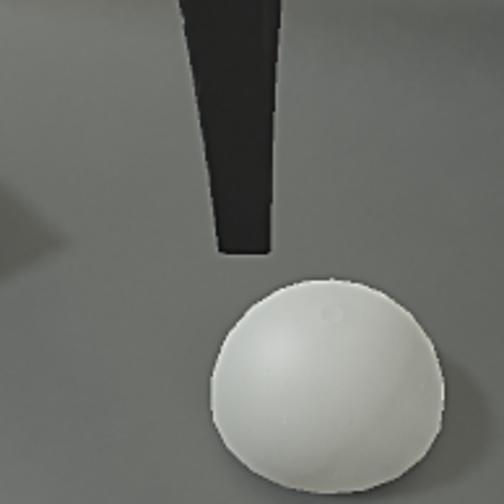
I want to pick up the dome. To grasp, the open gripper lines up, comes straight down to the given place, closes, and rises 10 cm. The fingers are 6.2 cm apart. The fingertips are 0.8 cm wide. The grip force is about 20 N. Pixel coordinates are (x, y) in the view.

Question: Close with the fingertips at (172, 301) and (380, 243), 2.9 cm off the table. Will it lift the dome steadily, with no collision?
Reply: No
